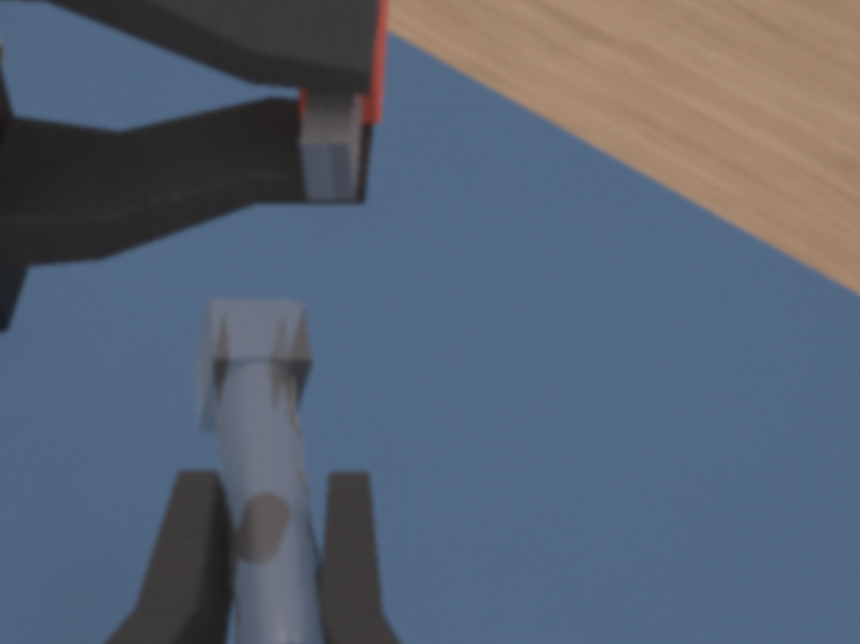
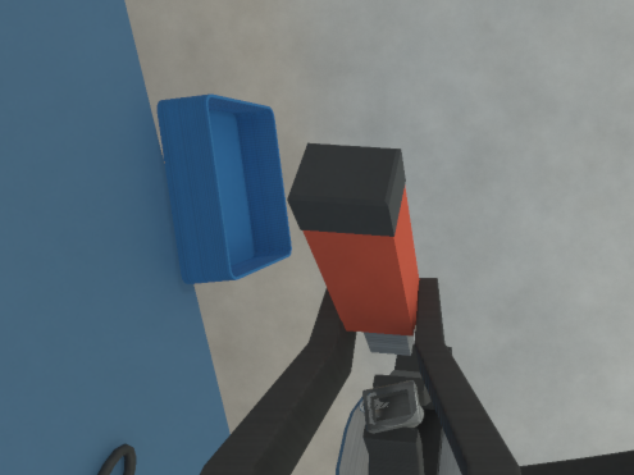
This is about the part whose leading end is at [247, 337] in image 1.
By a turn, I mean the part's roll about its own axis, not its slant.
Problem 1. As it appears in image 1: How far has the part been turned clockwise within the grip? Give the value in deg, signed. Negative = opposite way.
16.6
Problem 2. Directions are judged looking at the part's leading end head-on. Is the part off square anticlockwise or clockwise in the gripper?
Anticlockwise
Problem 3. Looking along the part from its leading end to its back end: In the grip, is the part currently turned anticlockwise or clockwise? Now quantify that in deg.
16.6° anticlockwise
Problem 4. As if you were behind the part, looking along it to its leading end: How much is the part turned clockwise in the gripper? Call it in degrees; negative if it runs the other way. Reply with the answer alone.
16.6
